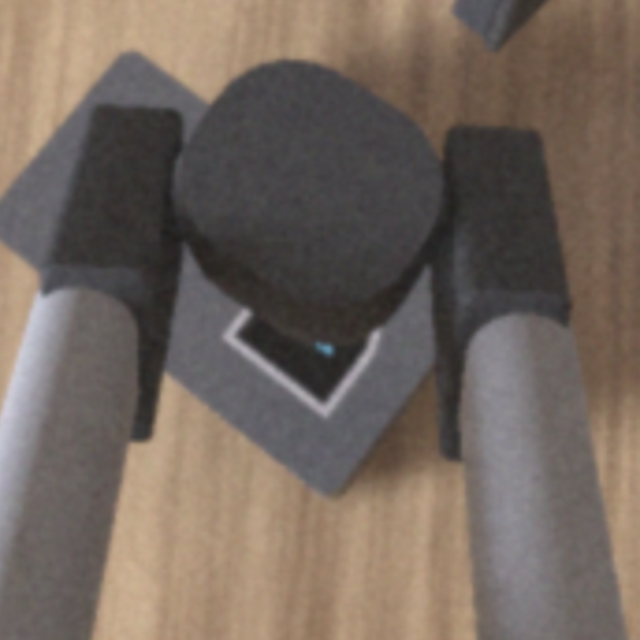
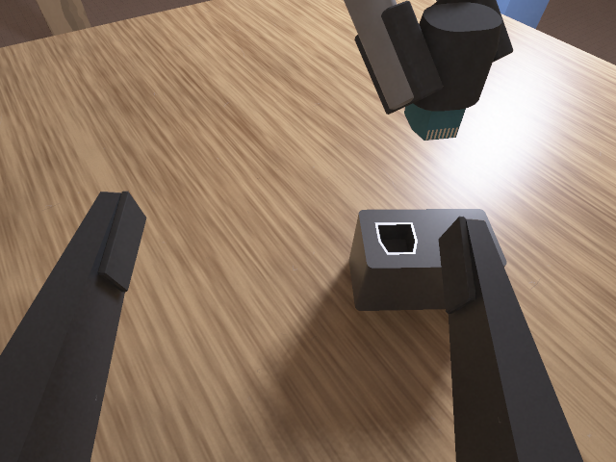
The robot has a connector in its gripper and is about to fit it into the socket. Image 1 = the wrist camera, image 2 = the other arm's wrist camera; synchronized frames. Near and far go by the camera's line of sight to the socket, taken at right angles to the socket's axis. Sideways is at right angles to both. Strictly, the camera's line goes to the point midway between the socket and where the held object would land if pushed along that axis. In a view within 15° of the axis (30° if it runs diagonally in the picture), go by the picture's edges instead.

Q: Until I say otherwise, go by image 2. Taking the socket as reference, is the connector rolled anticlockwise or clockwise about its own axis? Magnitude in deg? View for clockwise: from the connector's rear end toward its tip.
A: anticlockwise, 4 degrees
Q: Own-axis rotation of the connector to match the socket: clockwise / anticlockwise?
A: clockwise
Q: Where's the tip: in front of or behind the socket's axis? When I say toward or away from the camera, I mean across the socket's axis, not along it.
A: in front
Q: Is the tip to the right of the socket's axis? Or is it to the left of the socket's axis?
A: left
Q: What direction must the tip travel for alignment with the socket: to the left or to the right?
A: right
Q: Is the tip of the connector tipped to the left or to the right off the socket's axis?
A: right
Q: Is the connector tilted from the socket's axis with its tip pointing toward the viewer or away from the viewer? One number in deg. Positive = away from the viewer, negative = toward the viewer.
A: 1
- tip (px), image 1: [307, 247]
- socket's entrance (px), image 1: [314, 324]
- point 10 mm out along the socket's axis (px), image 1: [311, 313]
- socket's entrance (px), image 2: [397, 238]
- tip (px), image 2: [432, 125]
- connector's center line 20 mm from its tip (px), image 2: [449, 63]
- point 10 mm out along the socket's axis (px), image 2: [402, 223]
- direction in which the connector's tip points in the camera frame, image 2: [0.03, 0.62, 0.78]
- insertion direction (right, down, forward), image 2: [-0.03, 0.62, 0.78]
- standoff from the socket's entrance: 58 mm
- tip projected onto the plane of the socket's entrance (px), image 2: [393, 238]
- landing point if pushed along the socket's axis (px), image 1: [324, 331]
